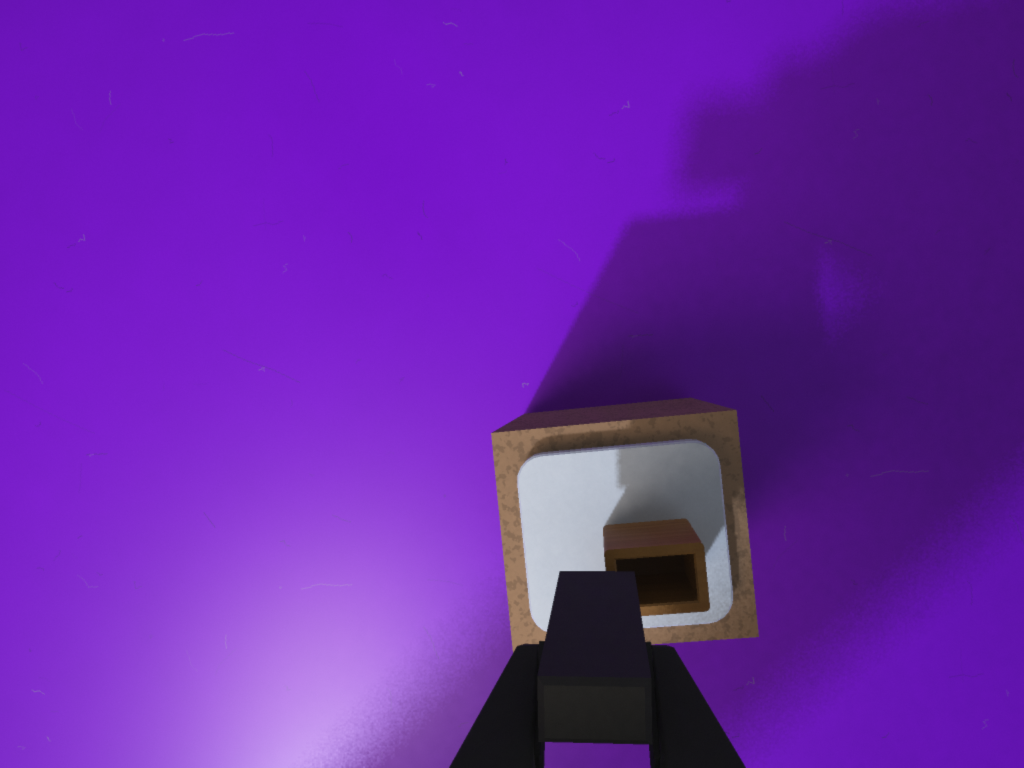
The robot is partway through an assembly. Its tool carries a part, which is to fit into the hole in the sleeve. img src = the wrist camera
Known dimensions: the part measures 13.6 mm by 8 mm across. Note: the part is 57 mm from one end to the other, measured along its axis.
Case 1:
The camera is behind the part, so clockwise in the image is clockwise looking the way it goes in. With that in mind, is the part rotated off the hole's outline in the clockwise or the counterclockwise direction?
It's rotated off in the clockwise direction.

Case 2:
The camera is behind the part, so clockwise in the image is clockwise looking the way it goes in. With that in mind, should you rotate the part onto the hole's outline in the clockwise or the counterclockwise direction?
Rotate it in the counterclockwise direction.

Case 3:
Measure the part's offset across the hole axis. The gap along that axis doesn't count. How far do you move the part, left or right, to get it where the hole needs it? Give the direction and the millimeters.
11 mm right

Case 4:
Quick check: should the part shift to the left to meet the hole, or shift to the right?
It should shift to the right.

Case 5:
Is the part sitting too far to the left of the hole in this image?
Yes

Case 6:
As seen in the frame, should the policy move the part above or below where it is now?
Above

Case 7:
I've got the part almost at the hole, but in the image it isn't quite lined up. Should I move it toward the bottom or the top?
top
